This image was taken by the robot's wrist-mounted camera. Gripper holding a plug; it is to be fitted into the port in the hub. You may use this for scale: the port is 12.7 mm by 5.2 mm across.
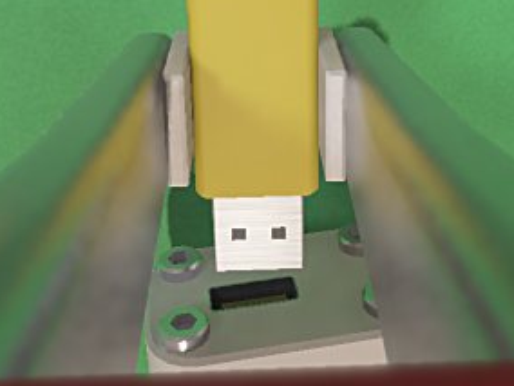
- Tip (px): [259, 260]
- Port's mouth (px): [253, 293]
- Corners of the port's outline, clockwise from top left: [208, 288], [292, 276], [298, 298], [211, 311]
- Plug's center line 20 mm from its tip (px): [255, 127]
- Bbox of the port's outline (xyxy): [208, 276, 298, 311]

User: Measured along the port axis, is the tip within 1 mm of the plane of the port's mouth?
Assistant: No
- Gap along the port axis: 8.9 mm
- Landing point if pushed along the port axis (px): [263, 315]
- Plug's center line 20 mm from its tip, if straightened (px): [250, 128]

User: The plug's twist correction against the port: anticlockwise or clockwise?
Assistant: The twist correction is anticlockwise.

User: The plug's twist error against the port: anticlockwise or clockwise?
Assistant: The twist error is clockwise.

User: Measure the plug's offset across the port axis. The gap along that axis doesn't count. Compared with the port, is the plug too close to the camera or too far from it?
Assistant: Too close

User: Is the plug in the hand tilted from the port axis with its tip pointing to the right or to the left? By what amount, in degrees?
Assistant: 2 degrees left

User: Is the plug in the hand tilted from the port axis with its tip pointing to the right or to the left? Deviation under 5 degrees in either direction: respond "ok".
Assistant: ok
